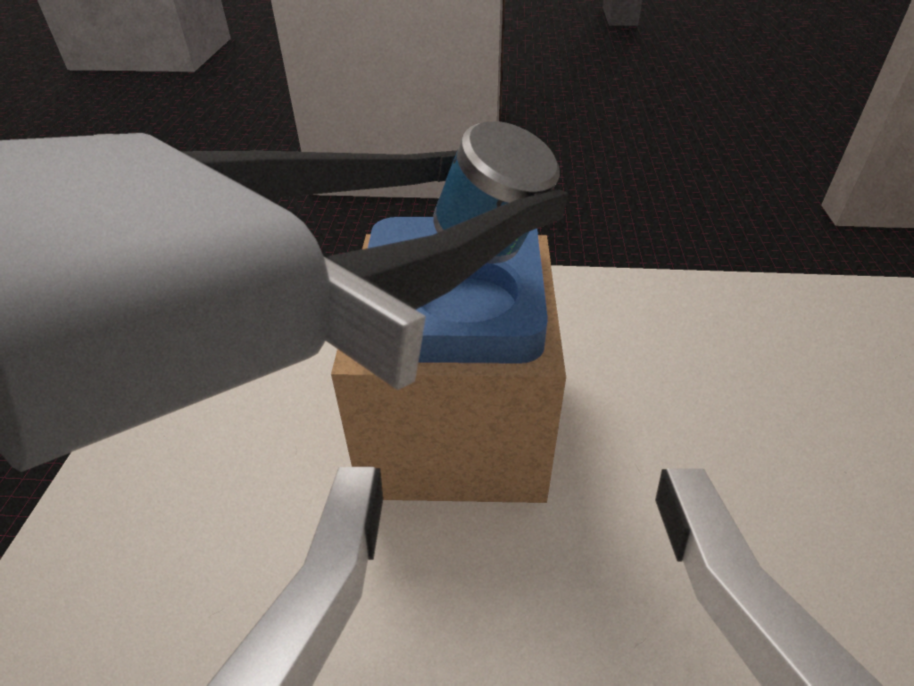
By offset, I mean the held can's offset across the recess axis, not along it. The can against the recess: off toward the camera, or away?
away
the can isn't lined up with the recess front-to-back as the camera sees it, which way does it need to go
forward, toward the camera
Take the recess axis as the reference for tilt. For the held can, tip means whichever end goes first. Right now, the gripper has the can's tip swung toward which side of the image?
Left
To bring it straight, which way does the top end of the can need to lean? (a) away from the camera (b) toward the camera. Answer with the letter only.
a
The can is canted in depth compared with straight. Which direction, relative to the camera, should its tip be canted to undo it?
Toward the camera
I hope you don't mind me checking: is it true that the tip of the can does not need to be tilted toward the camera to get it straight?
No
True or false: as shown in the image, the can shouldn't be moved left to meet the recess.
False
